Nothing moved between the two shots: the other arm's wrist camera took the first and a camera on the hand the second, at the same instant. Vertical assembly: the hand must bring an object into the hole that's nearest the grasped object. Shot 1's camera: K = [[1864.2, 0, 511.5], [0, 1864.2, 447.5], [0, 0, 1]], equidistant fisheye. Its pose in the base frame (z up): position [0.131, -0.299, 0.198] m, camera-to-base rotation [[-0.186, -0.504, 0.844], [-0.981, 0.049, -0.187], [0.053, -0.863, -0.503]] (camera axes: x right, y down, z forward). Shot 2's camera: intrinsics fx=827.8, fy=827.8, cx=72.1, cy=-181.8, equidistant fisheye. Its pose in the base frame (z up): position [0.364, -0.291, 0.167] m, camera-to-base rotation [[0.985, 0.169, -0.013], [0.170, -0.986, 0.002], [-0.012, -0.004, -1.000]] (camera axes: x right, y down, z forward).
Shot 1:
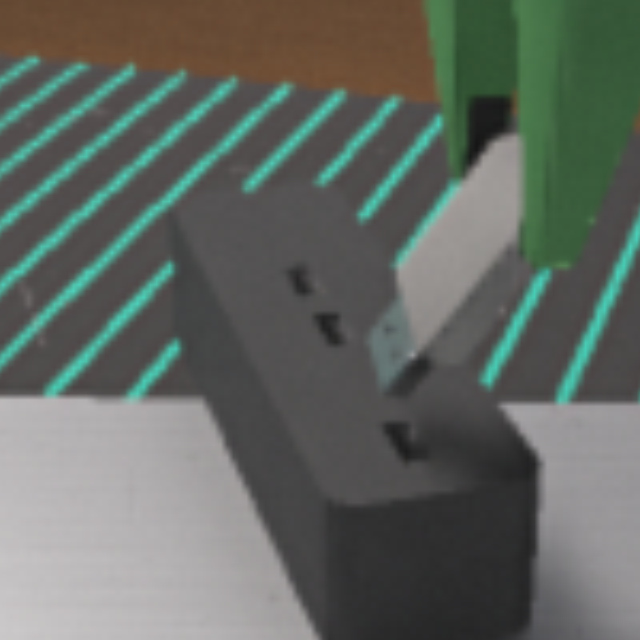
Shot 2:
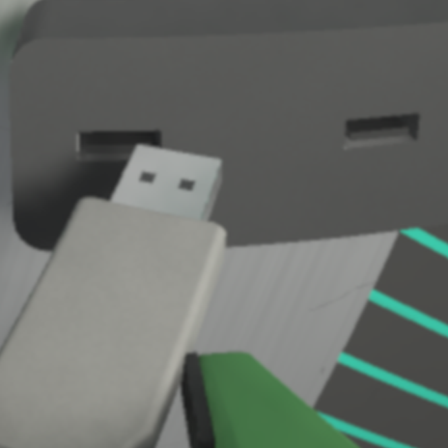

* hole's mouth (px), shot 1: [406, 441]
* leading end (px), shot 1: [386, 368]
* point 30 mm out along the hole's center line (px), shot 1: [411, 264]
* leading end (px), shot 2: [179, 162]
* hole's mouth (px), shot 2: [119, 145]
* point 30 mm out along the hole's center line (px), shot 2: [130, 244]
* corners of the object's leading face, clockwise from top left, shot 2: [136, 143], [222, 158], [222, 180], [137, 165]
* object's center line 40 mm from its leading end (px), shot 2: [69, 413]
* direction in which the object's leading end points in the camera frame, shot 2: [0.37, -0.39, 0.84]
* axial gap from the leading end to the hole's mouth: 8.9 mm
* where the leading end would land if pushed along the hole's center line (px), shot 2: [172, 138]
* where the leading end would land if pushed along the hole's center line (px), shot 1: [385, 418]
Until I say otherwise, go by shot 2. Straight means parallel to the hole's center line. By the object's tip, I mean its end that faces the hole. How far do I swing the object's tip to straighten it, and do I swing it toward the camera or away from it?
20.6°, away from the camera
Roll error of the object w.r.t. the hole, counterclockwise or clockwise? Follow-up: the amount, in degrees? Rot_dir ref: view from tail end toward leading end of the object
0.0 deg
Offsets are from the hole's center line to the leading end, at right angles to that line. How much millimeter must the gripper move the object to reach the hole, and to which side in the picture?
7.8 mm to the left
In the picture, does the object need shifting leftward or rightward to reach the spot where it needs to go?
It needs shifting leftward.
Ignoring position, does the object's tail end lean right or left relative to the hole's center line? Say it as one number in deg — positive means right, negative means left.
-25.4
